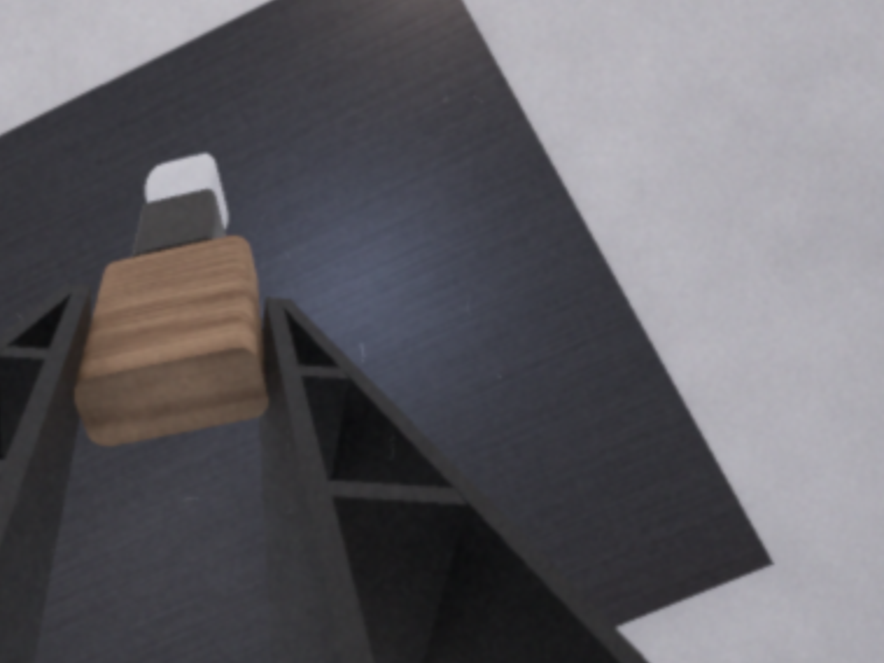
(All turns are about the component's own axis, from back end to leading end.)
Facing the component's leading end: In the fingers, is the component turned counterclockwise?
No

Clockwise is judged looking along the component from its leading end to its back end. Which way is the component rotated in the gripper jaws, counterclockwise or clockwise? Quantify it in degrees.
Clockwise, 18°
